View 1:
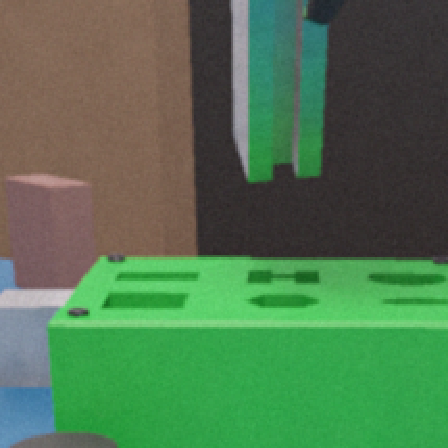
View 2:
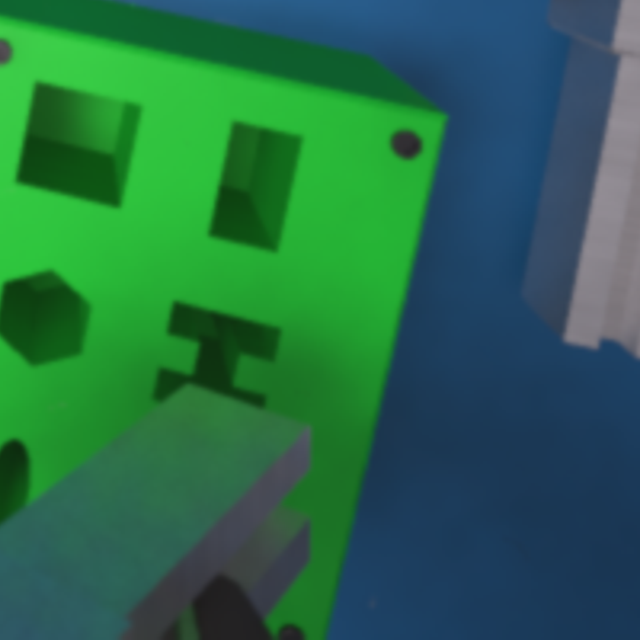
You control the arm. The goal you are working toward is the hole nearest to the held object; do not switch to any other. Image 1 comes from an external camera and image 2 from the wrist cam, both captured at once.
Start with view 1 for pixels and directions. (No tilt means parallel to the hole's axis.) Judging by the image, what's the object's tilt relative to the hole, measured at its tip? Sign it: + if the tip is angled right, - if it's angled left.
-2°
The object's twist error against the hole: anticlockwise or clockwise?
The twist error is anticlockwise.
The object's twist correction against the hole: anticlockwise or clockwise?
The twist correction is clockwise.
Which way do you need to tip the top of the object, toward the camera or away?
away
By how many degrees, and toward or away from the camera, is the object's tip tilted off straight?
33 degrees, away from the camera.
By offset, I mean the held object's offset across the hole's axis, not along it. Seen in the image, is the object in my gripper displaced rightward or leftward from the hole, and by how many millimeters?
Leftward, 1.2 mm
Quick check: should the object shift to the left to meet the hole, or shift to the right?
It should shift to the right.
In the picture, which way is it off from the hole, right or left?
left
